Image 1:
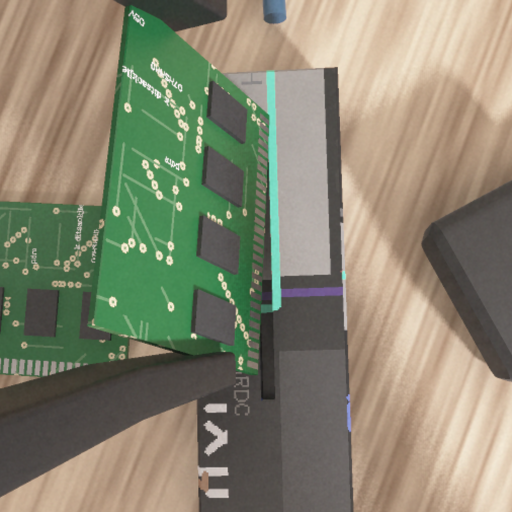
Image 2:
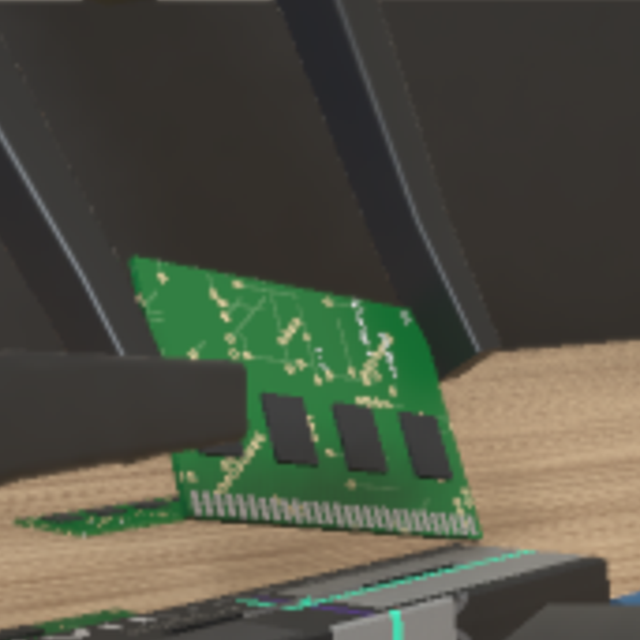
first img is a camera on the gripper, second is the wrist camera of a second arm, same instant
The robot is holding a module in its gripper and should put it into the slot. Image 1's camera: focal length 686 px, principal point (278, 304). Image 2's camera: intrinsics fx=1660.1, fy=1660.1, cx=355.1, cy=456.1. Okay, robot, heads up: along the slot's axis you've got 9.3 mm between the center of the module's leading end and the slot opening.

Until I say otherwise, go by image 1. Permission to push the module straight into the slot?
Not yet. Tilt the module's rear end 29° to the right and 11° toward the bottom of the picture, pivoting on its lower end. Shift the module 4.6 mm toward the bottom of the picture. Then slide it straight in.
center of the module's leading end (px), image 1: (261, 238)
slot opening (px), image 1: (264, 266)
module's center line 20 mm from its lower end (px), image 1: (202, 203)
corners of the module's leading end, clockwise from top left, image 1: (264, 121), (270, 119), (258, 370), (252, 371)
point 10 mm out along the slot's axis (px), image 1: (260, 260)
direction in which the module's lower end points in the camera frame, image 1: [0.53, 0.25, 0.81]
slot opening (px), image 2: (325, 596)
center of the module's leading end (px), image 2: (344, 530)
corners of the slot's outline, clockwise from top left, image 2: (159, 632), (453, 563), (467, 564), (172, 635)
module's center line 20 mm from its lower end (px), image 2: (315, 414)
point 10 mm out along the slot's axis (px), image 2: (320, 530)
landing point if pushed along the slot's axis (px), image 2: (348, 590)
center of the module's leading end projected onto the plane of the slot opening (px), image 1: (265, 246)
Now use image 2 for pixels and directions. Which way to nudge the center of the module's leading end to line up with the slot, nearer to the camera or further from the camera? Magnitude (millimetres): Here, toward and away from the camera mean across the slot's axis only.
nearer, 2.9 mm
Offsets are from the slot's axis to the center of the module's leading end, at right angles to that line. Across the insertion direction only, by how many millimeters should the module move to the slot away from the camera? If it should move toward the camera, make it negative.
-2.9 mm
